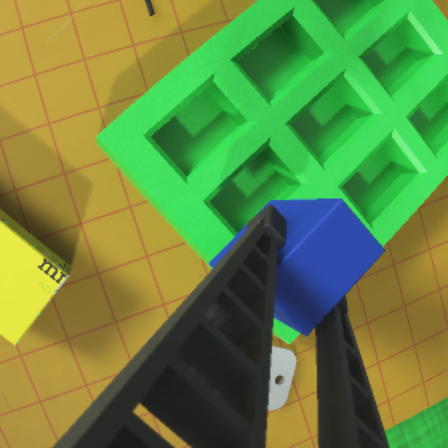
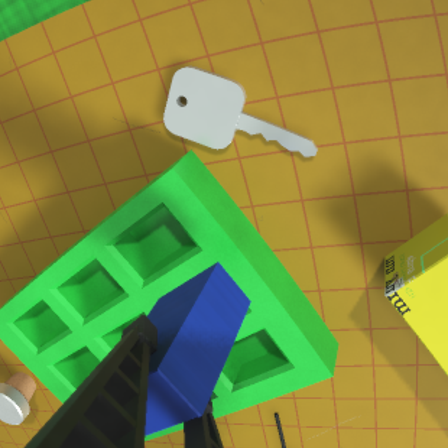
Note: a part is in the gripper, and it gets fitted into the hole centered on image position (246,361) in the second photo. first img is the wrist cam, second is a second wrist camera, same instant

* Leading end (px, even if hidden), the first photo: [257, 250]
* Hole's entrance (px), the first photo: [201, 127]
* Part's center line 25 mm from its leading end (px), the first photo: [284, 257]
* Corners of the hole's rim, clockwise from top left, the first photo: [151, 135], [214, 80], [249, 120], [188, 176]
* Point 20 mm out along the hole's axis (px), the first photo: [214, 119]
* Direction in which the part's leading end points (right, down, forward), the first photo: [-0.27, -0.03, 0.96]
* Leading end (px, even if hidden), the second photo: [203, 299]
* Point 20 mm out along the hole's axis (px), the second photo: [233, 395]
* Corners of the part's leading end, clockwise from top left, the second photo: [161, 298], [218, 262], [249, 300], [190, 331]
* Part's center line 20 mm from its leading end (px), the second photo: [184, 335]
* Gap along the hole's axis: 19.9 mm
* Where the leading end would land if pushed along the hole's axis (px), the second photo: [220, 269]
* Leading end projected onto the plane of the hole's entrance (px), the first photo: [240, 246]

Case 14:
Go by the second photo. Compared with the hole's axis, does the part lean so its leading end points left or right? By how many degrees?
0°

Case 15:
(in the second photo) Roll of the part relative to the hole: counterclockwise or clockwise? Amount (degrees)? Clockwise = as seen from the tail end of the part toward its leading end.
1° counterclockwise

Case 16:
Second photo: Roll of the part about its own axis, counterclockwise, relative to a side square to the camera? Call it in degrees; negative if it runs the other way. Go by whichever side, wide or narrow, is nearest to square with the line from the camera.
-26

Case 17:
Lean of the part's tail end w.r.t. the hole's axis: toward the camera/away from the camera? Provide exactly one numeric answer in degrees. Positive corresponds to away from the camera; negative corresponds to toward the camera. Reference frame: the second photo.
0

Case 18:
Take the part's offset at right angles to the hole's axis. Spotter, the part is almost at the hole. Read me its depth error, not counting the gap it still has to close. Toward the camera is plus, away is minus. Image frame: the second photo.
+35.9 mm
